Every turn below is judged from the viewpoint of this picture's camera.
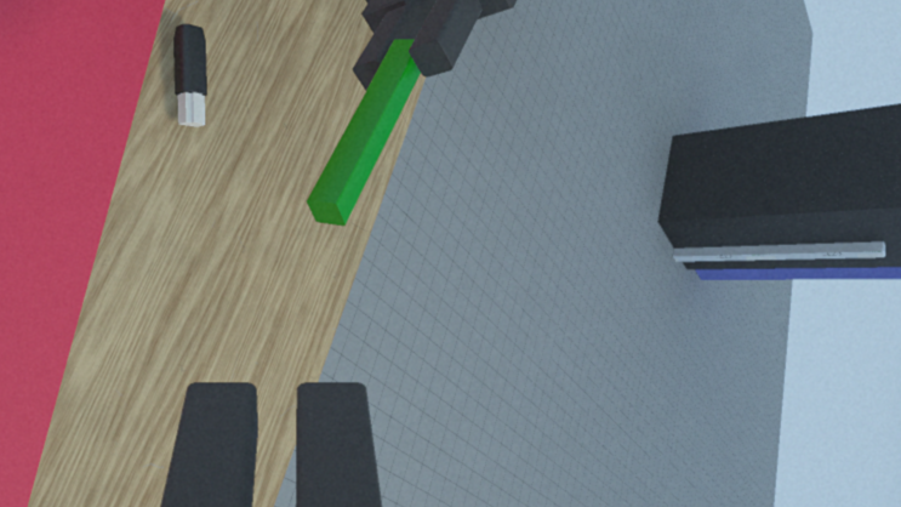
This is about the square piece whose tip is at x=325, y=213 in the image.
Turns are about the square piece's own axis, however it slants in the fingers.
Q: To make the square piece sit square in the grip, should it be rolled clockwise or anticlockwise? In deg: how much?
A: anticlockwise, 18.3°
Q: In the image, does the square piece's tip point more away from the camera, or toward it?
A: toward
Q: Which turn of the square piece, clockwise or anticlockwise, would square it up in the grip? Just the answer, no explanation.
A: anticlockwise
